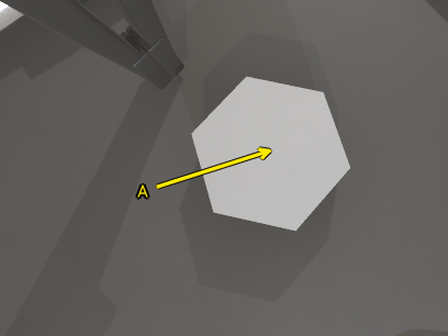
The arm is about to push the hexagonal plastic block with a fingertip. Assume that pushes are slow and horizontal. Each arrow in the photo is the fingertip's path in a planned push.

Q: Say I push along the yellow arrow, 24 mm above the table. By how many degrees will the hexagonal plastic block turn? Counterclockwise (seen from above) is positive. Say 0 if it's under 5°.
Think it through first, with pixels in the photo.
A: The push goes from [157, 186] to [269, 150].
In the photo, it goes mostly right.
The center of mass is at [270, 153].
The push's line passes through the center of mass.
Pushing right, through the center of mass, slides it with almost no turn.
Answer: 0
